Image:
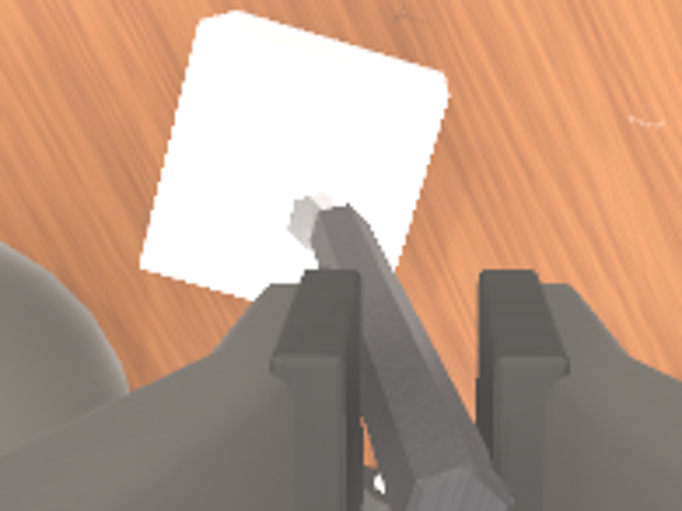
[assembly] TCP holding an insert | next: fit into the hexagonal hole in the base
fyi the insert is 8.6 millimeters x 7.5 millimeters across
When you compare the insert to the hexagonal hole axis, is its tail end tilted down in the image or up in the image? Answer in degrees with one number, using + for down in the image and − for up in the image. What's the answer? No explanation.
1
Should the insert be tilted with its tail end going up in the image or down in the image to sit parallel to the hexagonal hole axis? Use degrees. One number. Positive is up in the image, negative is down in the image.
1
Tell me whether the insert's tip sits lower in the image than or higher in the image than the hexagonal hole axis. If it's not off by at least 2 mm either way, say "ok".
ok
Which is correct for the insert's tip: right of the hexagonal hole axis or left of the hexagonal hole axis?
right
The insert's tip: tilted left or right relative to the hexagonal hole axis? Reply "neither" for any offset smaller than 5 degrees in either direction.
left
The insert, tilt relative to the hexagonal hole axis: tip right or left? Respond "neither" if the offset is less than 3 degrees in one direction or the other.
left
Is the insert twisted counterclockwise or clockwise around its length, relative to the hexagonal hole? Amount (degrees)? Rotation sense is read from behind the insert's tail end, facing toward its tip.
0 degrees
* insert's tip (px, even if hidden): [339, 231]
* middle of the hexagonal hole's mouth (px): [317, 222]
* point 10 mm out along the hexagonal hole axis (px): [310, 240]
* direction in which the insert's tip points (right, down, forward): [-0.18, -0.26, 0.95]
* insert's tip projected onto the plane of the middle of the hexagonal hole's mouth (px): [343, 219]
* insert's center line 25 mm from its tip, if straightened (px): [323, 286]
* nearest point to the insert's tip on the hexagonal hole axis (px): [312, 234]
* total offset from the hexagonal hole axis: 3.8 mm
